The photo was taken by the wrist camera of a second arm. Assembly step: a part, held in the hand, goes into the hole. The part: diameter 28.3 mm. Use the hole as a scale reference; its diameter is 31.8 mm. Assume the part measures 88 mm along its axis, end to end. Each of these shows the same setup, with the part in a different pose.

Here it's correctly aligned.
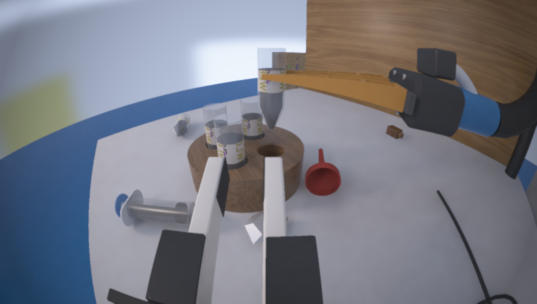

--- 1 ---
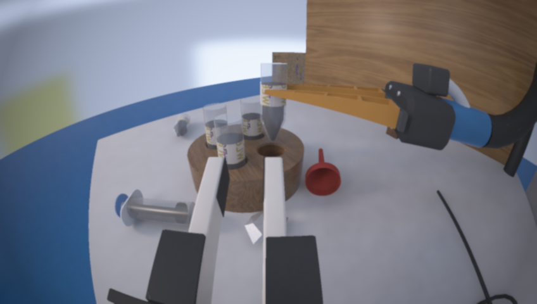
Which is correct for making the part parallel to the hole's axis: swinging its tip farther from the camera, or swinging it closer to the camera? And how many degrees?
2° farther
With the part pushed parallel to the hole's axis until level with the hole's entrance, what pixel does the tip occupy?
[272, 147]
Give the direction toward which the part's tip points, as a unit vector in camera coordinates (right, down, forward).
[-0.01, 0.89, 0.46]

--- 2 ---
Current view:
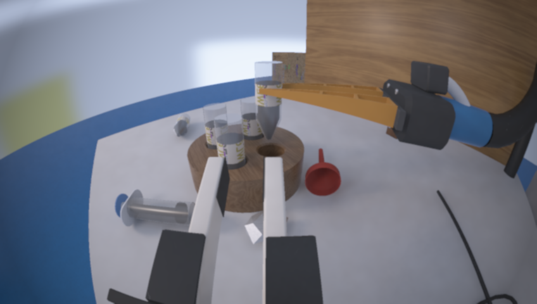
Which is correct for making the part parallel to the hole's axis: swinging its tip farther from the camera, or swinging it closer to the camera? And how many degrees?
1° closer
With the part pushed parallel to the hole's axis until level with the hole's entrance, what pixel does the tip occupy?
[268, 147]
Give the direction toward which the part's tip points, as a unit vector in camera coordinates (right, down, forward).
[0.01, 0.86, 0.51]

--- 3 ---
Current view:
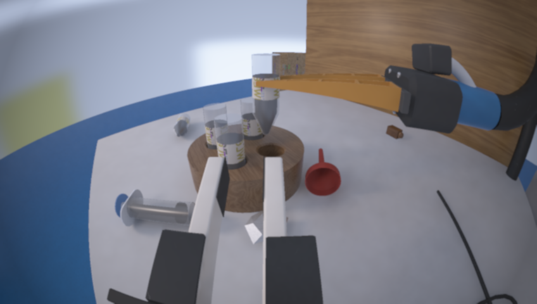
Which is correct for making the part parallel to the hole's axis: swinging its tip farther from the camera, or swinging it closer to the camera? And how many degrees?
3° closer
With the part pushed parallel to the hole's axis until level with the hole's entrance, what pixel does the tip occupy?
[266, 148]
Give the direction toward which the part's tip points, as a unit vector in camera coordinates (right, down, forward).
[0.00, 0.84, 0.54]

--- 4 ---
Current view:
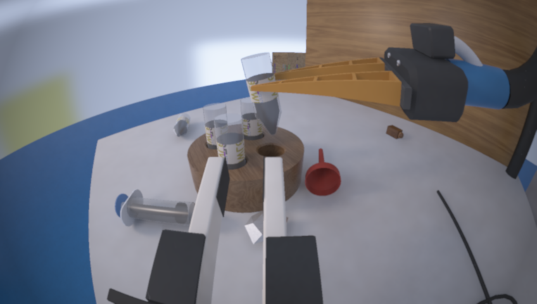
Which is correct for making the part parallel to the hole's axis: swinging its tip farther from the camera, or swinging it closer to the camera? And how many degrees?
6° closer
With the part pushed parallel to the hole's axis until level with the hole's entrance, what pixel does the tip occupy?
[273, 150]
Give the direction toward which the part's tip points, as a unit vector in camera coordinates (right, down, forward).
[0.20, 0.80, 0.56]
